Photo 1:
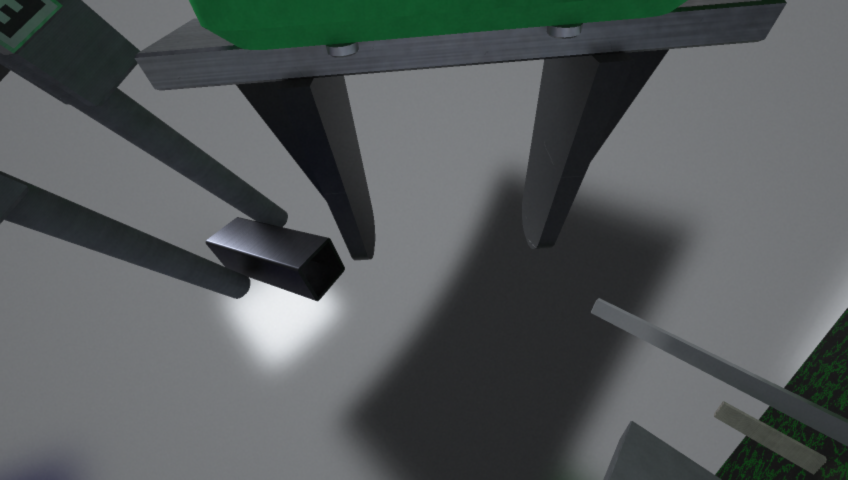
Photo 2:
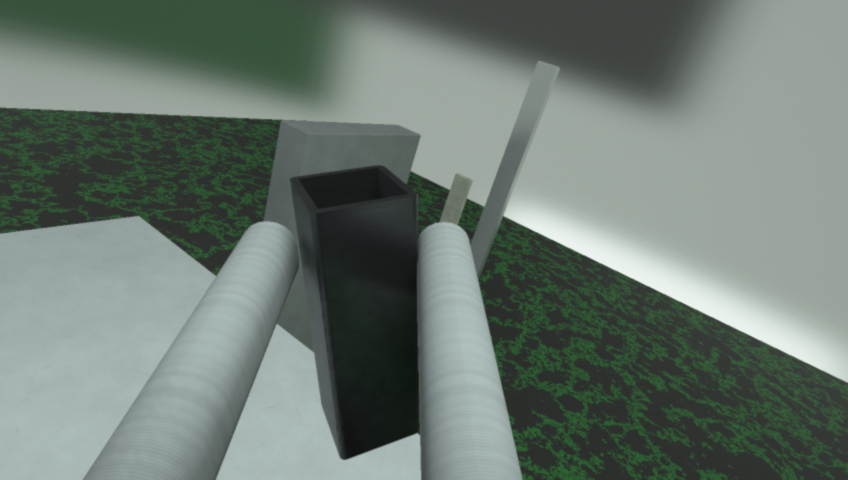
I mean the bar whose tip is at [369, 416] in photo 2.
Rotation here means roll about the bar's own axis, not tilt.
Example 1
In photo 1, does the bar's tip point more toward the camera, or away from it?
Toward
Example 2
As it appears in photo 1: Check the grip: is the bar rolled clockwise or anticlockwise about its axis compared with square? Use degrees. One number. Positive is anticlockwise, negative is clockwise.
-23.2
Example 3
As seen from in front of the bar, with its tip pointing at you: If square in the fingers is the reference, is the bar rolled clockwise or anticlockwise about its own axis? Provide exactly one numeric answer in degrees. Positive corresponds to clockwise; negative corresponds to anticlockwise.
23.2
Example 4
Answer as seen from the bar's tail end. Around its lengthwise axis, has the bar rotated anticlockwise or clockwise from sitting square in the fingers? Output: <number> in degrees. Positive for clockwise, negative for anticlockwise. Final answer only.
-23.2
